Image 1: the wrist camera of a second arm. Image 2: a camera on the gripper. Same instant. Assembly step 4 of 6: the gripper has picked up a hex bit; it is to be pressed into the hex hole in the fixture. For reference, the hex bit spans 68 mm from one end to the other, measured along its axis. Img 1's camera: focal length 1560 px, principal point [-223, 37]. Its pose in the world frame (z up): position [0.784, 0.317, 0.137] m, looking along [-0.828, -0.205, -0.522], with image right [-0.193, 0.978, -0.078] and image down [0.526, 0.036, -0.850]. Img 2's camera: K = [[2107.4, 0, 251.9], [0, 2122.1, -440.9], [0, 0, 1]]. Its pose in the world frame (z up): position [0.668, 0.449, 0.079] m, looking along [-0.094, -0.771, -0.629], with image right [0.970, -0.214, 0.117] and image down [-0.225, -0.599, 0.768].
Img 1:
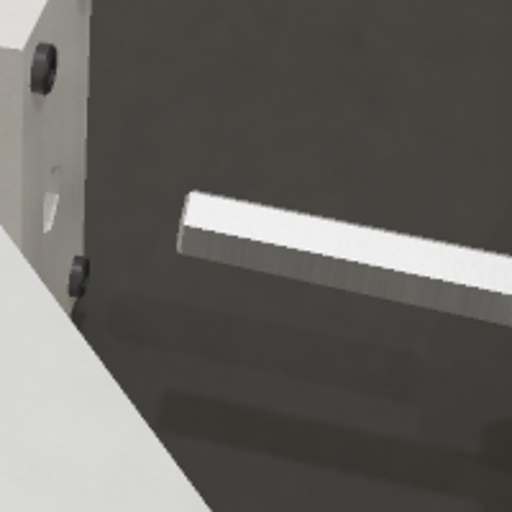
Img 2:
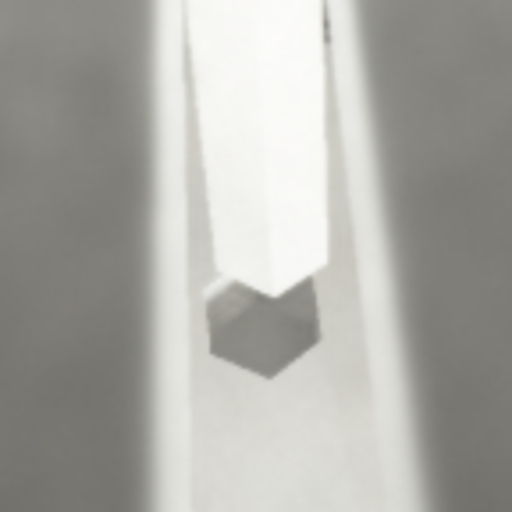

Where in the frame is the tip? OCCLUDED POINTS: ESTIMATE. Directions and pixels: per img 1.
[182, 220]
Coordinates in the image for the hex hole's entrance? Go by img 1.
[51, 198]
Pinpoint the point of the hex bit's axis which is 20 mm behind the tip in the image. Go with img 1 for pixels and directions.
[379, 262]
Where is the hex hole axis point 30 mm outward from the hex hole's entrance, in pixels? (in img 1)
[336, 248]
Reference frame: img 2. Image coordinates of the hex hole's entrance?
[262, 314]
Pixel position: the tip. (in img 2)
[270, 238]
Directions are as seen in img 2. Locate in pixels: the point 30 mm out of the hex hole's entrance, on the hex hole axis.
[250, 118]
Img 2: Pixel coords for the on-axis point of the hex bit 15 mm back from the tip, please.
[262, 120]
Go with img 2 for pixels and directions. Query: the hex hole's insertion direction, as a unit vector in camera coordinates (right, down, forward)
[0.02, 0.63, 0.78]
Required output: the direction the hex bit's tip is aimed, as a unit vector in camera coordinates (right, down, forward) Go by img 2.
[0.04, 0.67, 0.74]
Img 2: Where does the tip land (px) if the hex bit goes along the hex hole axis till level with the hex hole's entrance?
[274, 323]
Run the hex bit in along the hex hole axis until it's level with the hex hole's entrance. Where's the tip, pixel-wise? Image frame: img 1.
[50, 197]
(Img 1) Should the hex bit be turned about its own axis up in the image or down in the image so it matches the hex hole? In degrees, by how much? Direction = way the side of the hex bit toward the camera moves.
3.2° down
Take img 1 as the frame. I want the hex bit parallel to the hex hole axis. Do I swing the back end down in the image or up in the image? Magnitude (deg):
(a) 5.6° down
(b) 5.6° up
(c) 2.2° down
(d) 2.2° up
d
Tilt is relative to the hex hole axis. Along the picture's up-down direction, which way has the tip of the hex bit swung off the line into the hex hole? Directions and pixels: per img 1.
Upward
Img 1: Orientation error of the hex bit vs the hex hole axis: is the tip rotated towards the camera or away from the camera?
Towards
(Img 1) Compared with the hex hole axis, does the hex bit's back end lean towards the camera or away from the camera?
Away
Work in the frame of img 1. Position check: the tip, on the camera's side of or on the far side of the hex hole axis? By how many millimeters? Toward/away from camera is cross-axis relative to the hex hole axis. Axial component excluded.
1.0 mm to the camera's side
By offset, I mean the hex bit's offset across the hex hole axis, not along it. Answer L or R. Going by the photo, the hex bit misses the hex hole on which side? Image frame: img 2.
R
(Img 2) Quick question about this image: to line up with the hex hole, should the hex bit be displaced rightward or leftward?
It should be displaced leftward.
